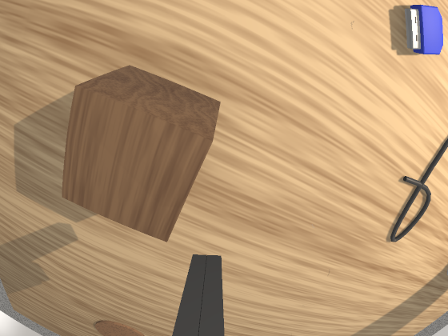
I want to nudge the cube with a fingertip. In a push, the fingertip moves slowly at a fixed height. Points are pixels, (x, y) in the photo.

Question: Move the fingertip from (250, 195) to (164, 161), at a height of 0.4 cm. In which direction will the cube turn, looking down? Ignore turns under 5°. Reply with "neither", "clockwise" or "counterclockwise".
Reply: clockwise
